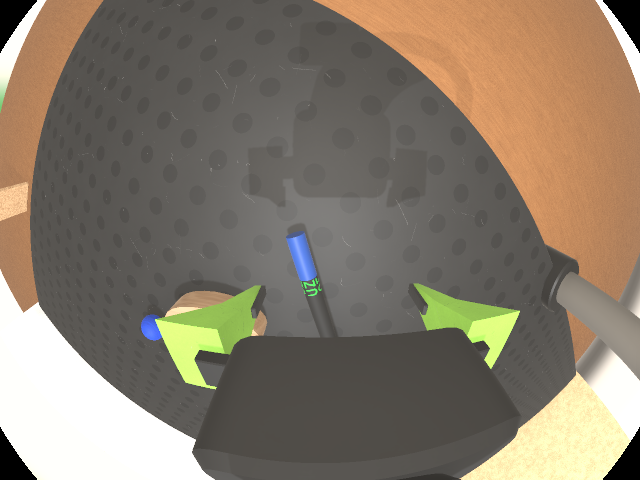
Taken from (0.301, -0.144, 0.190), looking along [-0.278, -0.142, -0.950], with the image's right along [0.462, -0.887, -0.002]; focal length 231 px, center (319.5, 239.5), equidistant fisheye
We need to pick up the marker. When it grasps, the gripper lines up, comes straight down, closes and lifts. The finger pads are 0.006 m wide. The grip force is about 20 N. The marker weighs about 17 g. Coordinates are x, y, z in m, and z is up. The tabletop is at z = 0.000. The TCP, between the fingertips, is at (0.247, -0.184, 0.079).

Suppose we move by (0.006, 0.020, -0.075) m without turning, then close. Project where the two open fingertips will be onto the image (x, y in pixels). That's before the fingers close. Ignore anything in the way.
(266, 229) and (363, 229)

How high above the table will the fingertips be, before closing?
0.004 m

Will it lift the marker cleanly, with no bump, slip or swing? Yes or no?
No

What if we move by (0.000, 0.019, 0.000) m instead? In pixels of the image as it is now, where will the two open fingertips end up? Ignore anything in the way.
(236, 275) and (383, 275)

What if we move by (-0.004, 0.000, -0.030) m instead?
(272, 272) and (390, 271)
